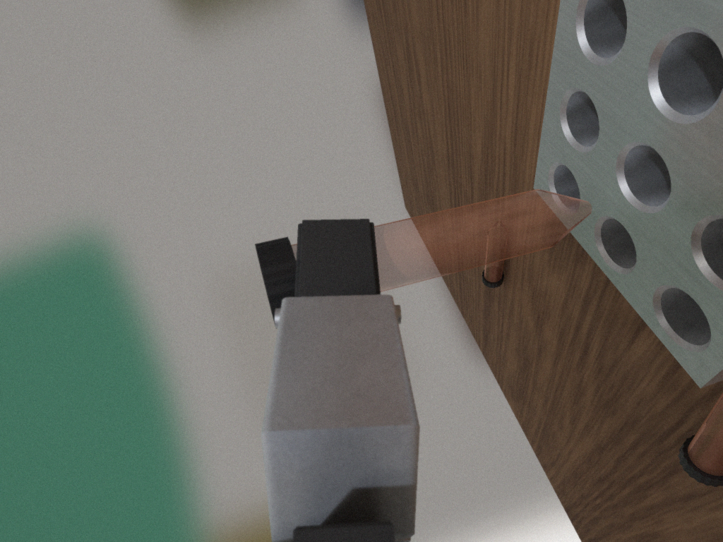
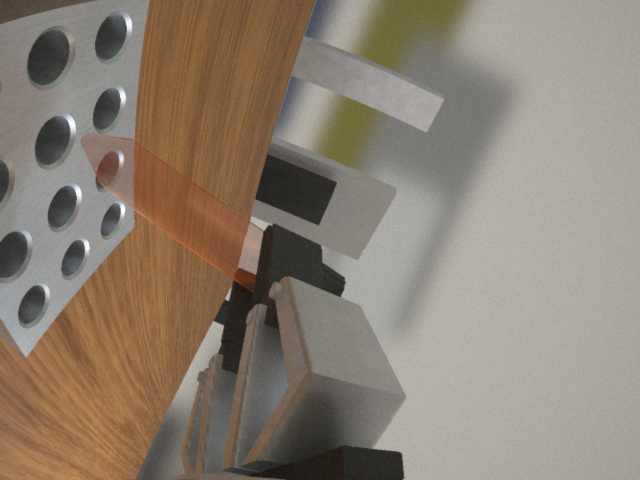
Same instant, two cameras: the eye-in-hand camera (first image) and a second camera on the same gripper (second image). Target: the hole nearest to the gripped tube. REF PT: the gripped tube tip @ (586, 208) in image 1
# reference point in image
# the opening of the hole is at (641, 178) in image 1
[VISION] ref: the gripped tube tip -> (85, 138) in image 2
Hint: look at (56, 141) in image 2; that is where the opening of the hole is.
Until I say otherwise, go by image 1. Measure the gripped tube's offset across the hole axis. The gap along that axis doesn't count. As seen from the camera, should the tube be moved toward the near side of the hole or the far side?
near
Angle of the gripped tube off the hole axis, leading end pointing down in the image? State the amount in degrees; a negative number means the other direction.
+5.8
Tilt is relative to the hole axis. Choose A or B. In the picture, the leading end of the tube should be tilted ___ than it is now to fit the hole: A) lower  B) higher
B
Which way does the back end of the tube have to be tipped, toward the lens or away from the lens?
Away from the lens
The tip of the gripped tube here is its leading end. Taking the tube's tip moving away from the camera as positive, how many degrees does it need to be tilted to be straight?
-12.5°
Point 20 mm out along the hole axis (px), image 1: (592, 196)
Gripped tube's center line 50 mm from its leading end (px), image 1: (473, 235)
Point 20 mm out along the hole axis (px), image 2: (84, 153)
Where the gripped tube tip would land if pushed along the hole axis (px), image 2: (56, 126)
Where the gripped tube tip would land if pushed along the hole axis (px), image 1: (633, 190)
